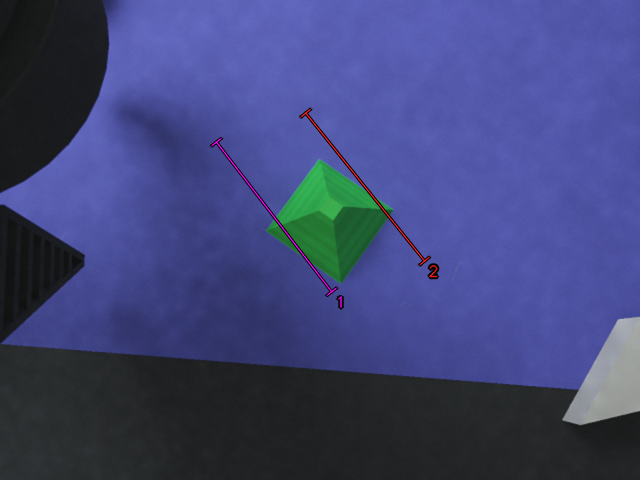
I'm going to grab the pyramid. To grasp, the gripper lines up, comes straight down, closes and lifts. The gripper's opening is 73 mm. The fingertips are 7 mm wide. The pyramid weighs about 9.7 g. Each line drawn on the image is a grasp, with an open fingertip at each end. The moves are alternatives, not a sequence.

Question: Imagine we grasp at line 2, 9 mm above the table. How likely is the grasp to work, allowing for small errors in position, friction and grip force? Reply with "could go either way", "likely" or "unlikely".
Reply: unlikely

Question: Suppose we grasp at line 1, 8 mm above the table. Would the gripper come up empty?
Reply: Yes
